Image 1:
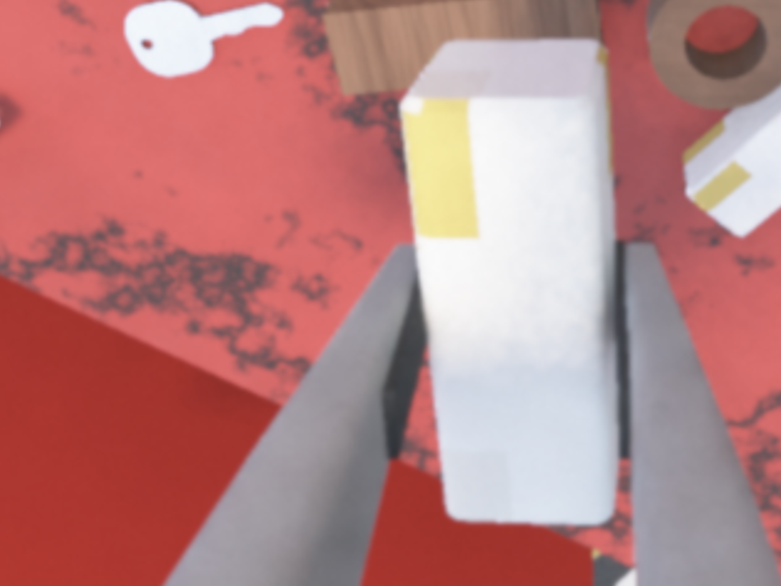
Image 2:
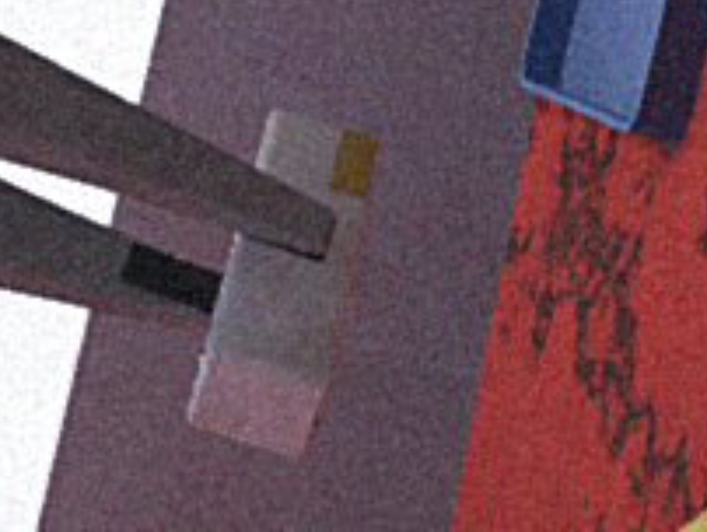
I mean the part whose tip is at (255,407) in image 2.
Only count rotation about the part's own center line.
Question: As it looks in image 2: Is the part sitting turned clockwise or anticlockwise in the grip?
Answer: anticlockwise
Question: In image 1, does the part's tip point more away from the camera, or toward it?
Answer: away
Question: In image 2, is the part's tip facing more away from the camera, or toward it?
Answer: toward
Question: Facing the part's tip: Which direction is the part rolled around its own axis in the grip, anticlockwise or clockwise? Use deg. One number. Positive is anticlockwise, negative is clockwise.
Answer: 5.1
